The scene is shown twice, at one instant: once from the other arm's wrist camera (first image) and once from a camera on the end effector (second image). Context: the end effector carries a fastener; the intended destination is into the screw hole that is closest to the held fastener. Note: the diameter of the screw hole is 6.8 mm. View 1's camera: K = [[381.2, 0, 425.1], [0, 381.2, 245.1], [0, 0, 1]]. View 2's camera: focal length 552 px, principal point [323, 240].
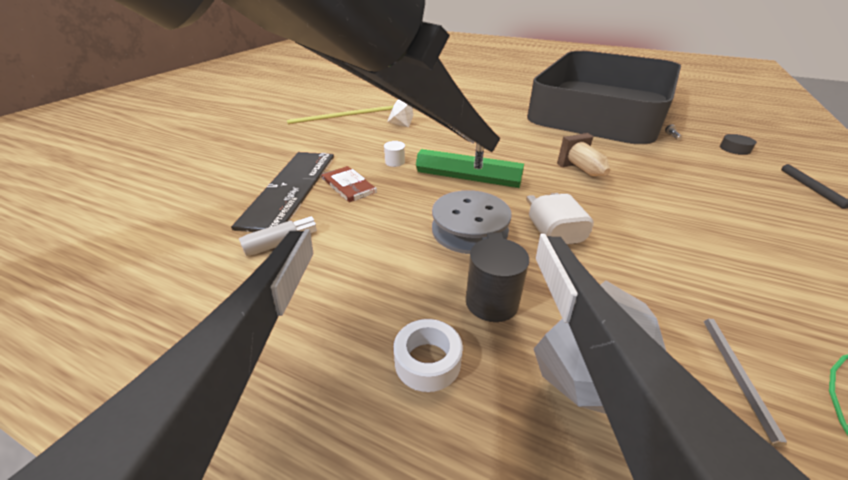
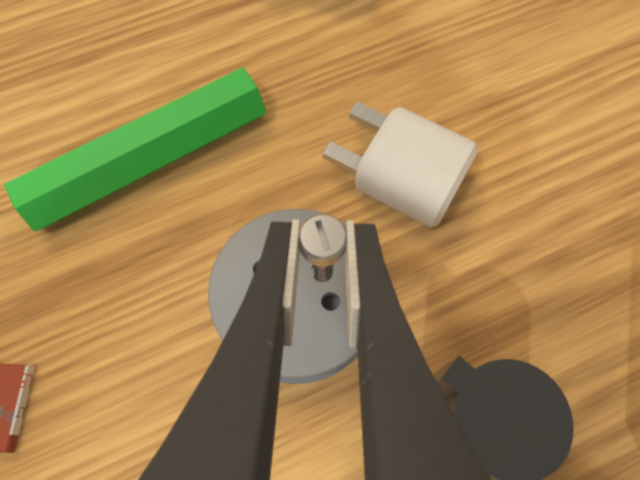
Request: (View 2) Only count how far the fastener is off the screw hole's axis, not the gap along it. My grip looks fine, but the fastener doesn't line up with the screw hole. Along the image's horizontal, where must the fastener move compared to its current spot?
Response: To the right of it.
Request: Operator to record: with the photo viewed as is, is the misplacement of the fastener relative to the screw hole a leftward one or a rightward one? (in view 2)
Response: Leftward
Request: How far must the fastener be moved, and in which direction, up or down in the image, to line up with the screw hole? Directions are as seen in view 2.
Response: 3.3 mm up
